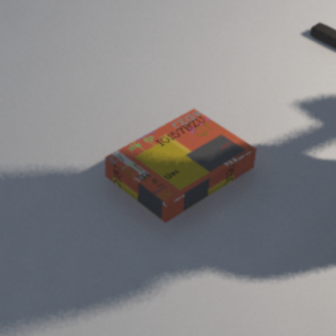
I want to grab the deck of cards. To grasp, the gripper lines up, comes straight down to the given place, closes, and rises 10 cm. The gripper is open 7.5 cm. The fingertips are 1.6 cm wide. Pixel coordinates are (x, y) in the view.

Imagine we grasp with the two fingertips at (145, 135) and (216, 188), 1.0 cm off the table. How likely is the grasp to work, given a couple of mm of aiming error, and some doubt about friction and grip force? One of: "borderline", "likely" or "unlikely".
likely
